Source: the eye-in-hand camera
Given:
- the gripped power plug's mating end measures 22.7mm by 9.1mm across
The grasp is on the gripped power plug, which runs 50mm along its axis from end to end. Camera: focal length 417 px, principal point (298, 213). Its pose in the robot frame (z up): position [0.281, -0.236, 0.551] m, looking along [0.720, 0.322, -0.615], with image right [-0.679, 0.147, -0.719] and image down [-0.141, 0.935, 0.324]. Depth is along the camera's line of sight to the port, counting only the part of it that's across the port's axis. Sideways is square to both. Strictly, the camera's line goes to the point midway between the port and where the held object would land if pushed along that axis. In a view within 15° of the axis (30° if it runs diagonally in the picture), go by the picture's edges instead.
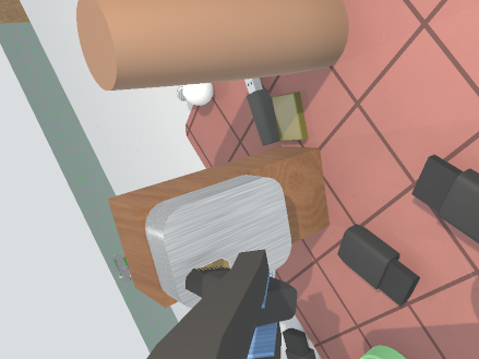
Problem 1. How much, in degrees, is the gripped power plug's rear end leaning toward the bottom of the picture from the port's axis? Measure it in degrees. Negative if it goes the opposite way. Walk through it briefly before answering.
Tip at (207, 276)
50 mm back along its center line: (273, 306)
If it were straight, that would be at (274, 308)
The difference has a component of 1.6 px toward the top of the picture
At about 2.64 px/mm, that's 1.6 / 2.64 = 0.6 mm
Its rear end leans asin(0.6 / 50) = 1° that way, so its tip points toward the bottom of the picture
So: -1
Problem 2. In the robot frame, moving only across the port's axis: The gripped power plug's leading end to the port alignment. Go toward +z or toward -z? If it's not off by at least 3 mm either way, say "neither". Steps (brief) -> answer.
Move toward the bottom of the picture ≈ -1.7 mm, along [0.00, 0.69, 0.72]
Move away from the viewer ≈ 1.7 mm, along [0.00, 0.72, -0.69]
z: -1.7 × 0.72 + 1.7 × -0.69 = -2.4 mm
So: neither
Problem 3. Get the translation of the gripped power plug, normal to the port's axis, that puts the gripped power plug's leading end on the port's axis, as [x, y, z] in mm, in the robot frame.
[0.0, 0.0, -2.4]
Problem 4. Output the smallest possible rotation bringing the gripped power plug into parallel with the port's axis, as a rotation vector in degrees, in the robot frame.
[0, 0, -1]
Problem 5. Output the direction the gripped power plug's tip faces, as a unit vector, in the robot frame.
[1.00, 0.02, 0.00]
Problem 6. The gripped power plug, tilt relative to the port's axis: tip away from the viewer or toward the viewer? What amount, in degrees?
Away, 1°
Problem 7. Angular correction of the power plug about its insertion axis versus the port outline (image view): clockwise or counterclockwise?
counterclockwise
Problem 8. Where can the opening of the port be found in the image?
(209, 273)
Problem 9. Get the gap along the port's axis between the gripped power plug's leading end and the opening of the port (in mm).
2.0 mm
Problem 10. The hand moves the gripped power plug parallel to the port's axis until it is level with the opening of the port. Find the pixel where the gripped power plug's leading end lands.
(205, 275)
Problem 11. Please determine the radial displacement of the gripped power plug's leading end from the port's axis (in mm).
2.4 mm
